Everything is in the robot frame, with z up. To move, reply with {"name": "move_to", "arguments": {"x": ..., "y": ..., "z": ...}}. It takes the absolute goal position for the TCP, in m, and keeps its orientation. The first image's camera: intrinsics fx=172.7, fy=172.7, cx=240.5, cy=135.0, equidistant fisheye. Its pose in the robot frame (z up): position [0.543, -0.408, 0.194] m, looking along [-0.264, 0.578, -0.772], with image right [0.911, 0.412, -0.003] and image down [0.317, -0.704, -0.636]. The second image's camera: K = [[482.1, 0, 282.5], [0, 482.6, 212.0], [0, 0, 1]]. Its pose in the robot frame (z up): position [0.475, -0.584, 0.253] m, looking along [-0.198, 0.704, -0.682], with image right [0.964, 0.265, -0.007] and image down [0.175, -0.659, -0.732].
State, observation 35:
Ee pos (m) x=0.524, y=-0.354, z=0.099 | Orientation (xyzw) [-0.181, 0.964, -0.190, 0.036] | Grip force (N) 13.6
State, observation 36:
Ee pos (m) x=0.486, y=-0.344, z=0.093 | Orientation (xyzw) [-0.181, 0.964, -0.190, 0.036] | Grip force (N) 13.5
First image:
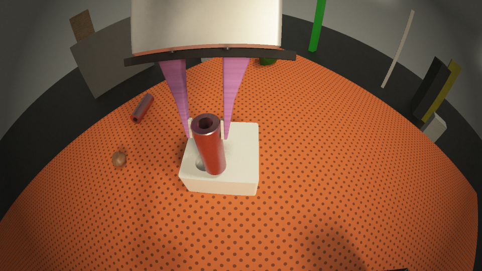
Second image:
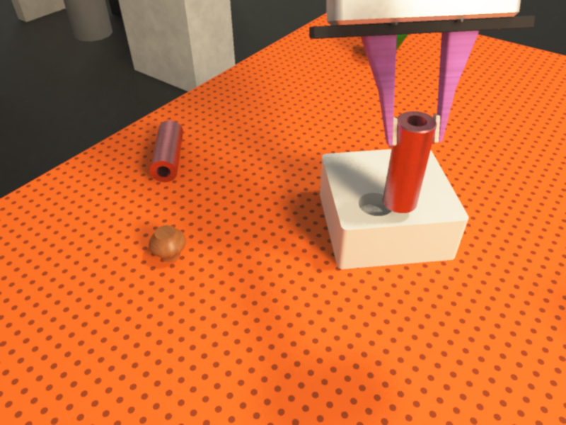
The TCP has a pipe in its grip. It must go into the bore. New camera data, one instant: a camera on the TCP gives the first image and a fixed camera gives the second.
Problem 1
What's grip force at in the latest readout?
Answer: 13.5 N
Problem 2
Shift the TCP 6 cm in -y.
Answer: {"name": "move_to", "arguments": {"x": 0.486, "y": -0.404, "z": 0.093}}
